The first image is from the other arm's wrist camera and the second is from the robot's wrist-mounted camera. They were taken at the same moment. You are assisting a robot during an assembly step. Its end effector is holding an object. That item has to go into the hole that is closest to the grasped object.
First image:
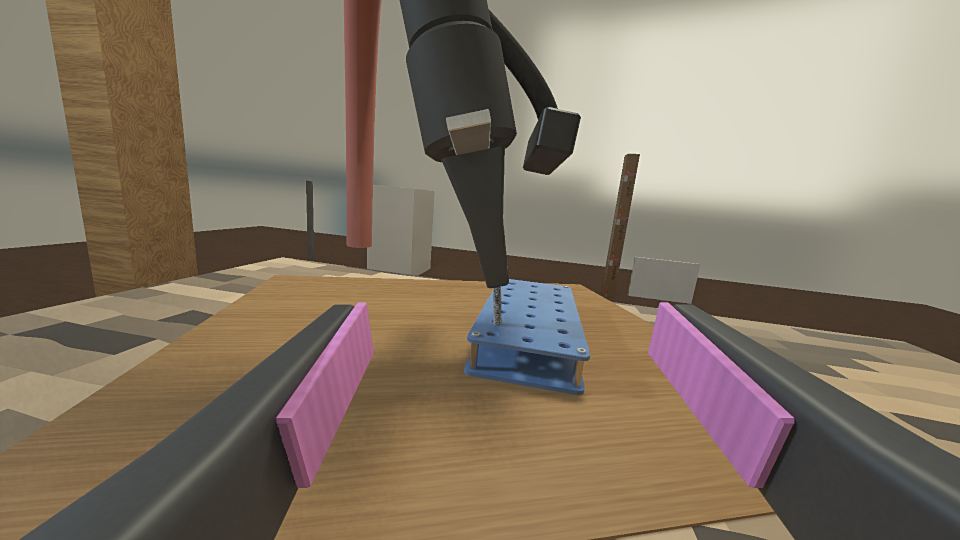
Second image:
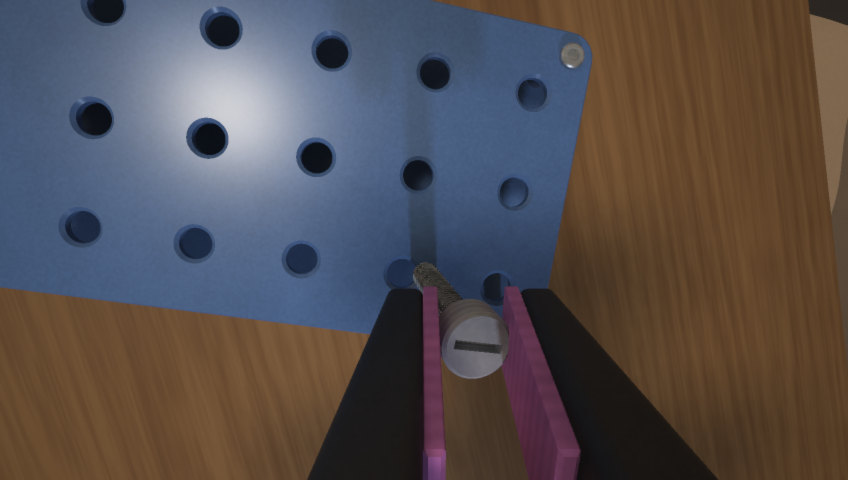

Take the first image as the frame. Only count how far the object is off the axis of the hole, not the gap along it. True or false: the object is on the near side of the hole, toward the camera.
True
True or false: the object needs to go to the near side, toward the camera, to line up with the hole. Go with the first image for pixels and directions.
False
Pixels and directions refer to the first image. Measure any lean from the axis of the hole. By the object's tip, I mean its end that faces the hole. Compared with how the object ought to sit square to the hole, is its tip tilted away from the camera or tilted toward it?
Away from the camera
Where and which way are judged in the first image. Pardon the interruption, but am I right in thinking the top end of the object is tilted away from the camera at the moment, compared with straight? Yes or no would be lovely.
No
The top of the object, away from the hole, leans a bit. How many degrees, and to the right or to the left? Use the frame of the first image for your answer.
6° to the left
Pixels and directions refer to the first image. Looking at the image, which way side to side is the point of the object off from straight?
Right
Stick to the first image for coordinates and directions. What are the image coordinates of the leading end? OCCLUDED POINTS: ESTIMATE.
(497, 323)
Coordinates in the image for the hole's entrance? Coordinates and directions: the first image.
(497, 321)
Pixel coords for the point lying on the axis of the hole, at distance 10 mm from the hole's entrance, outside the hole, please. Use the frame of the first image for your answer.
(498, 308)
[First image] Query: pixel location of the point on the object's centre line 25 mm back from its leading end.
(496, 290)
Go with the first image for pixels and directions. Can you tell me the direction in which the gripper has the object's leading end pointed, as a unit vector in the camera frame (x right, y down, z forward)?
[0.04, 0.95, 0.31]
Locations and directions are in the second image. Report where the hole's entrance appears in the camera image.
(402, 274)
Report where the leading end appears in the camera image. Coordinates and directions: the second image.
(424, 274)
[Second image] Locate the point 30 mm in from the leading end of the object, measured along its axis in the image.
(463, 326)
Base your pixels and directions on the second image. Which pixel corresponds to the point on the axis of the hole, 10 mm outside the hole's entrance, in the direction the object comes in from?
(405, 283)
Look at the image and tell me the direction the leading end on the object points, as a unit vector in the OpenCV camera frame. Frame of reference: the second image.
[-0.22, -0.23, 0.95]
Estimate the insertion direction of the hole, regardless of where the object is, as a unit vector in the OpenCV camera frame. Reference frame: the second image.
[-0.12, -0.11, 0.99]
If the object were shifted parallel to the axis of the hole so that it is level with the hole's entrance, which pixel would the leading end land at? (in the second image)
(424, 273)
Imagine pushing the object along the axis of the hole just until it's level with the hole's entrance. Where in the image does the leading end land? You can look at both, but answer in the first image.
(497, 324)
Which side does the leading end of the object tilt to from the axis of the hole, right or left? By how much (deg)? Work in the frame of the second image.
Left, 6°
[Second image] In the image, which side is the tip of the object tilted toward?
Left
